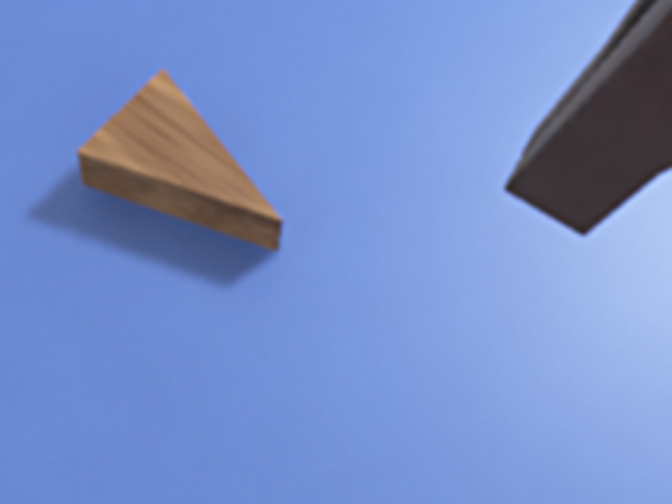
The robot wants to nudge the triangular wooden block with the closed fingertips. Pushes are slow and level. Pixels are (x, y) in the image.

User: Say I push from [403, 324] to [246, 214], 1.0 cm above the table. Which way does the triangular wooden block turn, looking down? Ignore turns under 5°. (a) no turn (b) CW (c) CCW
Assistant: a
